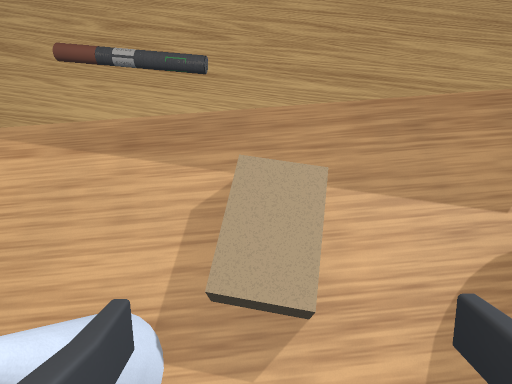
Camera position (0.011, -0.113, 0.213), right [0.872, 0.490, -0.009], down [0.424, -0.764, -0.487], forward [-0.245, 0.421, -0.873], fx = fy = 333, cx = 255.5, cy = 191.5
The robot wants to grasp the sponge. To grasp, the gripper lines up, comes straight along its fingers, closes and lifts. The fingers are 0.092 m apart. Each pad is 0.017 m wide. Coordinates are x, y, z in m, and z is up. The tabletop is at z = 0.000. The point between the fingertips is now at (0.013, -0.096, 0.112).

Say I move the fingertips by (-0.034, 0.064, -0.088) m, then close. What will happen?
It's held firmly, and lifts cleanly.

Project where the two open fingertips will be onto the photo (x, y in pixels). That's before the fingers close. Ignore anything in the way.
(203, 220) and (350, 217)

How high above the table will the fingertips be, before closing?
0.024 m
